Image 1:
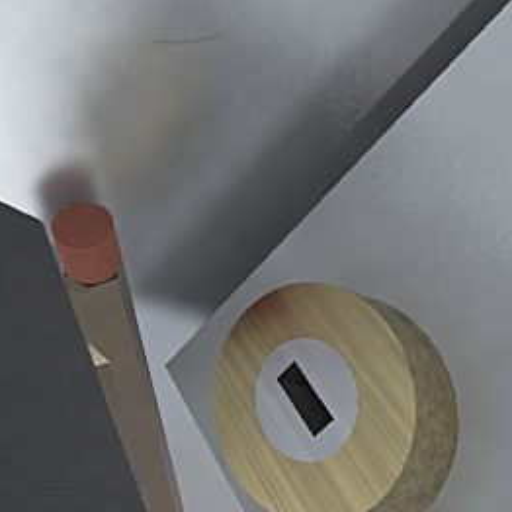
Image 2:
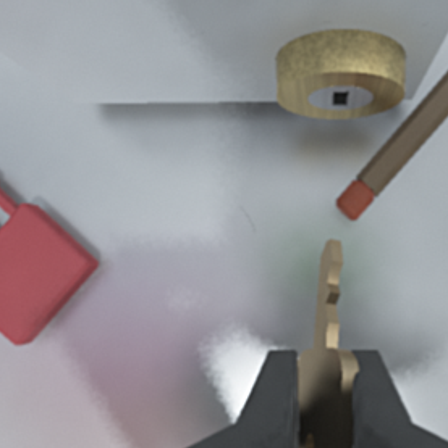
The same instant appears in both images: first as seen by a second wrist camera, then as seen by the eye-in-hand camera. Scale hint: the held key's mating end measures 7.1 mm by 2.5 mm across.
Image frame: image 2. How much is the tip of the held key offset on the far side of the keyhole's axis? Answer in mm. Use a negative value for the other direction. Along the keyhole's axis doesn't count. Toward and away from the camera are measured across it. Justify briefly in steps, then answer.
Image 2: tip at (333, 241), keyhole at (340, 98)
Image 1: tip at (121, 337), keyhole at (304, 398)
Let g be the gap along the axis, d the offset away from image 2's camera, and s the offset to the right in image 2
s ≈ -1.5 mm
In image 2 it looks 26.2 mm out along the axis: 0.95 g + 0.32 d = 26.2
In image 1 it looks -0.9 mm across the axis (down is positive): -0.61 d + 0.79 s = -0.9
Solving: g = 27.7 mm, d = -0.5 mm
=> -0.5
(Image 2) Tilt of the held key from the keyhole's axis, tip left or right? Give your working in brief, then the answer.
Tip at (333, 241)
30 mm back along its center line: (322, 380)
If it were straight, that would be at (334, 377)
The difference has a component of 11.2 px left
At about 4.56 px/mm, that's 11.2 / 4.56 = 2.5 mm
Its tail end leans asin(2.5 / 30) = 5° that way, so its tip points right
=> right
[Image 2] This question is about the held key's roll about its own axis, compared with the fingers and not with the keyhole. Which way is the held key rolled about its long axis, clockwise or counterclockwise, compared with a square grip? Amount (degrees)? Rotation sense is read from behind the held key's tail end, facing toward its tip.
25° clockwise
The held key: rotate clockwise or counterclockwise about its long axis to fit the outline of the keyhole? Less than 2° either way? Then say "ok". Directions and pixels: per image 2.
counterclockwise
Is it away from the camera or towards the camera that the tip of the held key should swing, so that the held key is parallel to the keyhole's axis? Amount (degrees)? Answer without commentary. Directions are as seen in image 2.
15° towards
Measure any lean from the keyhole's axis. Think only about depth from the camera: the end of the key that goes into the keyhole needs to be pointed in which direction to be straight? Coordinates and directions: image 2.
Toward the camera
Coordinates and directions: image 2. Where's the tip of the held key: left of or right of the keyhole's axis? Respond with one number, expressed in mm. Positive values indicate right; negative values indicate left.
-1.5
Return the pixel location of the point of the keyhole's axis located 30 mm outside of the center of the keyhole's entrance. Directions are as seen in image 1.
(93, 338)
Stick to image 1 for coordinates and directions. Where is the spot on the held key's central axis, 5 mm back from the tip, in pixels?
(91, 334)
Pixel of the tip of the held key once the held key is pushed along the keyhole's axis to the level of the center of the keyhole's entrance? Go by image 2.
(332, 97)
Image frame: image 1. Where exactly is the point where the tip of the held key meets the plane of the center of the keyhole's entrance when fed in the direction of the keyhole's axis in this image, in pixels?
(316, 393)
